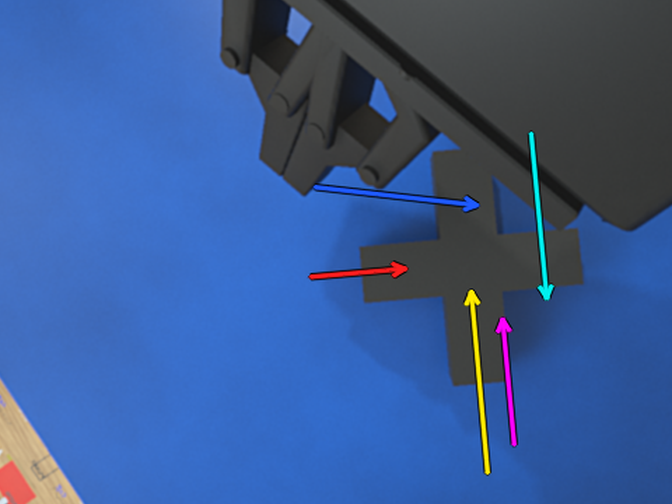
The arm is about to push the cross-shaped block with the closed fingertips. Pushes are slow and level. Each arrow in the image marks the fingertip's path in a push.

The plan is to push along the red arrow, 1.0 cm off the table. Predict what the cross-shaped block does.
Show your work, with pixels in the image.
The push goes from (311, 276) to (404, 268).
In the image, it goes mostly right.
The center of mass is at (468, 264).
The push's line passes through the center of mass.
Pushing right, through the center of mass, slides it with almost no turn.
Answer: It slides along with almost no turn.
